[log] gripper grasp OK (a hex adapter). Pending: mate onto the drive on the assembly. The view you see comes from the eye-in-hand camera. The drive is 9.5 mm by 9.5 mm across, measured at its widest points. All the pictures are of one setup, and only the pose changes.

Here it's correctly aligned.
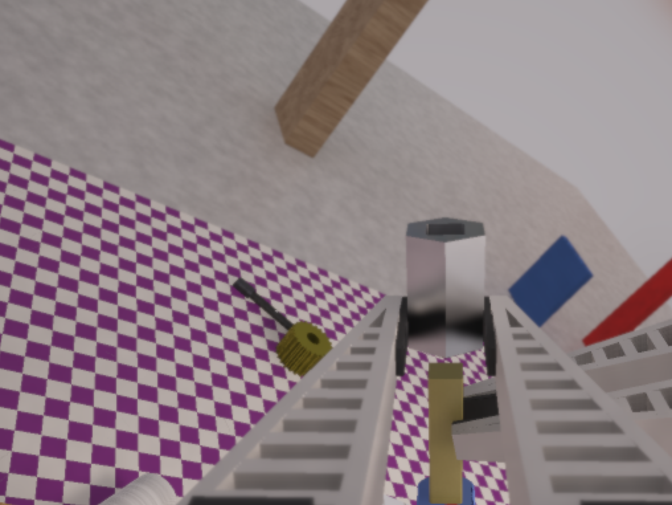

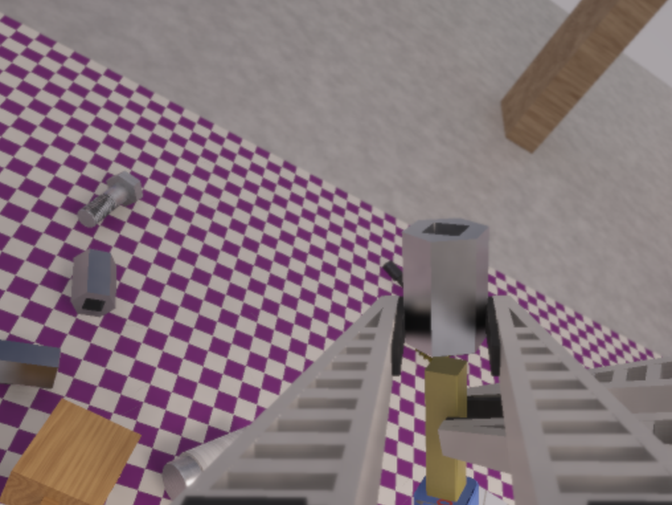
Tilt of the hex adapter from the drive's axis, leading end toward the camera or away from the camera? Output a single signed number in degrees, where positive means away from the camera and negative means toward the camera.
0
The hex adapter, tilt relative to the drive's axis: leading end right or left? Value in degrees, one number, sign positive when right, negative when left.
0
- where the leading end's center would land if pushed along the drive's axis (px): [446, 365]
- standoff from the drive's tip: 7.7 mm

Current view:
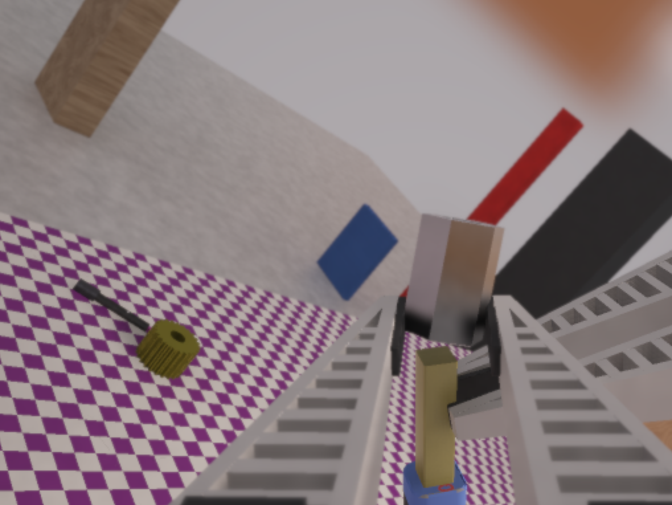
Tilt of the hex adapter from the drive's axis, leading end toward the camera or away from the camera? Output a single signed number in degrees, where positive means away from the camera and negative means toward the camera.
-16
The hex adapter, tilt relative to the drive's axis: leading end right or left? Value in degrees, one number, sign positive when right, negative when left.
-10
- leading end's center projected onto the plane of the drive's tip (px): [441, 361]
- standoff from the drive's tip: 7.9 mm

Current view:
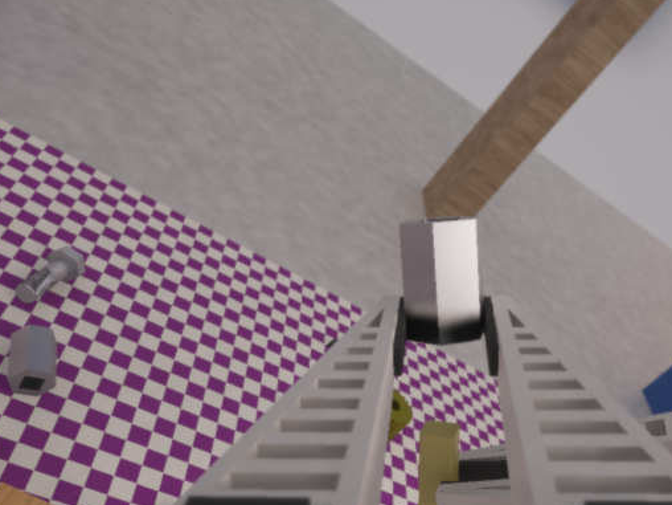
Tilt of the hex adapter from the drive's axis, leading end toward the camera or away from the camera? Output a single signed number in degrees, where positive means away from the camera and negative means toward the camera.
-5
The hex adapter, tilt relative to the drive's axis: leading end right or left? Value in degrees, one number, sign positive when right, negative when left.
5
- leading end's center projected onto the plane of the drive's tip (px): [444, 426]
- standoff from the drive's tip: 26.2 mm

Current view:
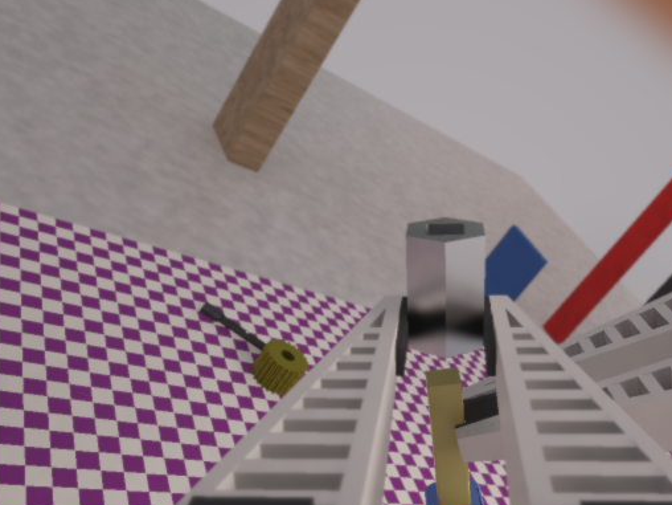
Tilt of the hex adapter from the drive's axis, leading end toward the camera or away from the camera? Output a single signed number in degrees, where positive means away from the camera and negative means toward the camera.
0
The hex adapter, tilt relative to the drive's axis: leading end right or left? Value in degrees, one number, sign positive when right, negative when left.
-4
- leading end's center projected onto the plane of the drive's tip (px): [449, 380]
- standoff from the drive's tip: 12.5 mm

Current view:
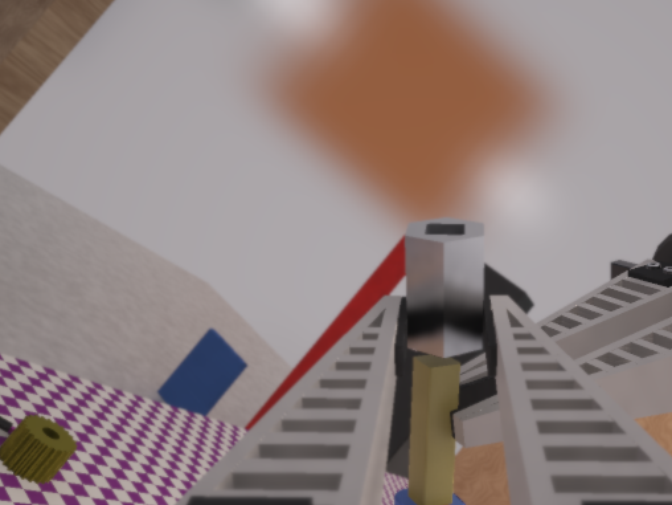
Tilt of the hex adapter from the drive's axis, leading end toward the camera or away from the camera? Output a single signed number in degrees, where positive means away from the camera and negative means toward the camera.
9
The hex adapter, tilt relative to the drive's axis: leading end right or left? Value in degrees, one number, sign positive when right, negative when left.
3
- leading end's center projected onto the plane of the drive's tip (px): [444, 356]
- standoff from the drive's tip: 4.8 mm

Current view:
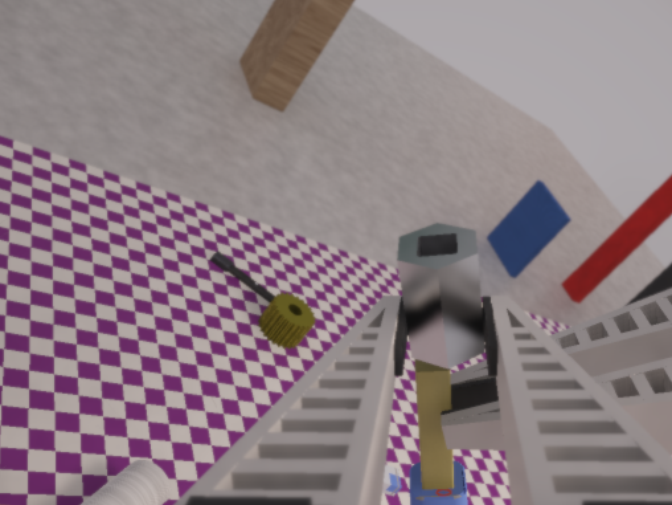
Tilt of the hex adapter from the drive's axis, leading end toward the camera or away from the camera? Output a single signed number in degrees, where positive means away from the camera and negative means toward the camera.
9
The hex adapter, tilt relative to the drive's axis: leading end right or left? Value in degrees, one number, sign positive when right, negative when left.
4
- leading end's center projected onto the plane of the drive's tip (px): [448, 361]
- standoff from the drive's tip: 5.8 mm

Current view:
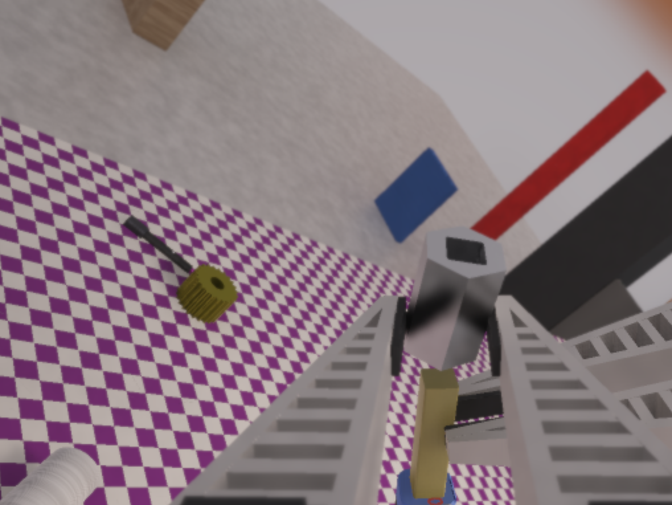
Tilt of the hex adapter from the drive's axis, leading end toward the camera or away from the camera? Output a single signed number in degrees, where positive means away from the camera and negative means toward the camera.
8
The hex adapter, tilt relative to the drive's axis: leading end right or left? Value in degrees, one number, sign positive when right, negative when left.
-7
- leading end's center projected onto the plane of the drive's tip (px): [435, 373]
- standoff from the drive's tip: 10.4 mm
